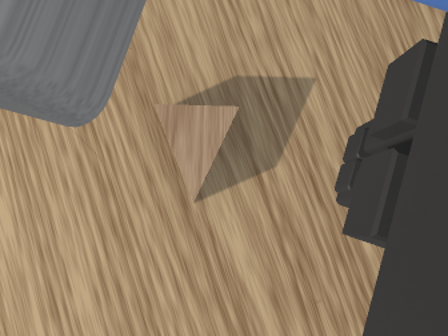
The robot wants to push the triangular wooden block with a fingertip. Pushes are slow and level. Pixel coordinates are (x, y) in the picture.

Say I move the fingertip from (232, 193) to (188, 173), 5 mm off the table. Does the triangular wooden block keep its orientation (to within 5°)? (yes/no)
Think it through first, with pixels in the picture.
In the picture, it goes mostly left.
The center of mass is at (195, 139).
The push's line passes below the center of mass.
Pushing left, below the center of mass, turns it clockwise.
Answer: no
